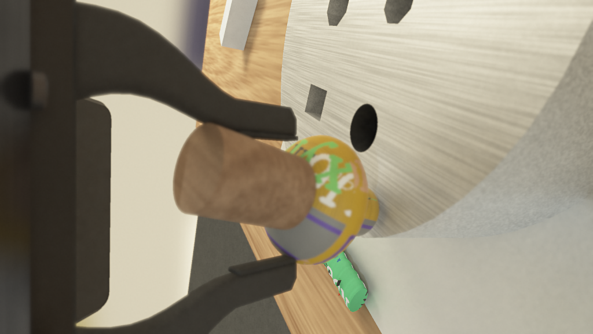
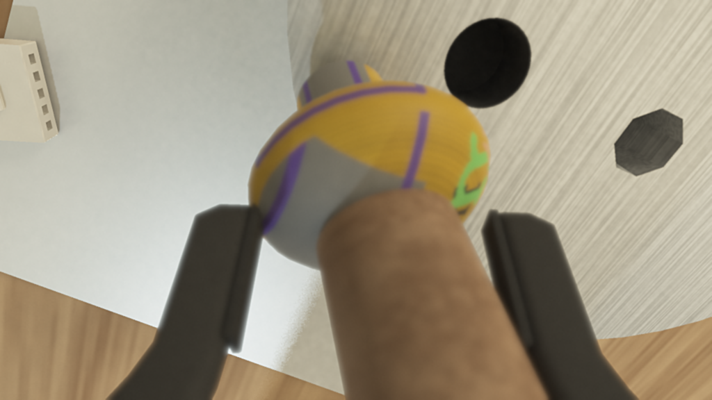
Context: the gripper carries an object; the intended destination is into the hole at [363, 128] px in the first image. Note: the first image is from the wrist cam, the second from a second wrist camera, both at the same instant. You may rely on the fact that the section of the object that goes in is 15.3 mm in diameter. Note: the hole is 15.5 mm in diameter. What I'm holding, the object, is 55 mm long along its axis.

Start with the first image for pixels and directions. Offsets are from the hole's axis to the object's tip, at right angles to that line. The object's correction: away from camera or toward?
Away from the camera.
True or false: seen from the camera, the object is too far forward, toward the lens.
True
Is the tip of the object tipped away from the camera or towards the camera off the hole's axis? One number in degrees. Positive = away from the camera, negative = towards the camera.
20.3
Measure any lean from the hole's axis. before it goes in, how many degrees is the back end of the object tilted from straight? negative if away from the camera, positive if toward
+20.3°
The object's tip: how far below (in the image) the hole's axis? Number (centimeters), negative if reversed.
2.6
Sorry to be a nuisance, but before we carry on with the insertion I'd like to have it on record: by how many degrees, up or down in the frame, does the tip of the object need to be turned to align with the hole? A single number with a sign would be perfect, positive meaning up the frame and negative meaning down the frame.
+10.7°
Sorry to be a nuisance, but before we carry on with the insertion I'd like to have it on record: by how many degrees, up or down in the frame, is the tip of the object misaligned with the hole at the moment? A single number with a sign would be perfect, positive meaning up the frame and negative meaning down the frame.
-10.7°
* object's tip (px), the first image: (357, 210)
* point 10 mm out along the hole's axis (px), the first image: (335, 124)
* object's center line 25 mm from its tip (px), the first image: (300, 195)
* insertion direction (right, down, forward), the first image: [0.92, 0.07, 0.39]
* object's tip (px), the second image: (341, 99)
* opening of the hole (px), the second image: (487, 65)
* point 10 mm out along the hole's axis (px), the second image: (509, 77)
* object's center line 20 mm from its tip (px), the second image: (369, 183)
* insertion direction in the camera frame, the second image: [-0.06, -0.48, 0.88]
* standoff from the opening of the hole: 0.4 cm
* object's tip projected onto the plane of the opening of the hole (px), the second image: (340, 93)
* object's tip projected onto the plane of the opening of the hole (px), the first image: (368, 211)
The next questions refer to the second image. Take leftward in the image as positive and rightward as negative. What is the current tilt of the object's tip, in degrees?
9.0°
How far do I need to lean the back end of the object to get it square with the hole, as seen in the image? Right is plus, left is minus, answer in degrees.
-9.0°
